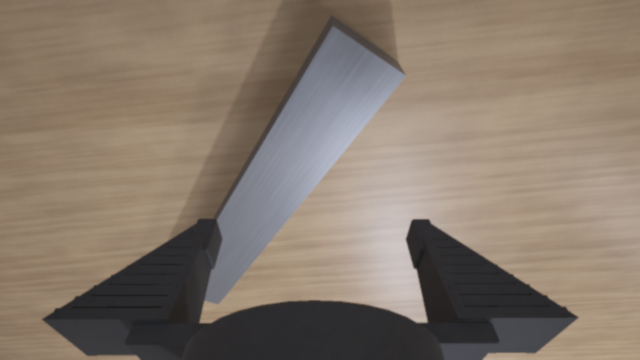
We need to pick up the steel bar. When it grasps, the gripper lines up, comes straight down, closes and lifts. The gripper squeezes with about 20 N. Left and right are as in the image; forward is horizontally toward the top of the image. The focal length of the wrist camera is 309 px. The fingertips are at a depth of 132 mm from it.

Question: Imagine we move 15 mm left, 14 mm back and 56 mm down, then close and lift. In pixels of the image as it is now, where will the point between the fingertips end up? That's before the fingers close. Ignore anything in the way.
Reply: [290, 171]

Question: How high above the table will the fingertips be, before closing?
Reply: 14 mm

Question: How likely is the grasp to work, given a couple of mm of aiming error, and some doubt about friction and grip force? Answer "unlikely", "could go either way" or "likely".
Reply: unlikely
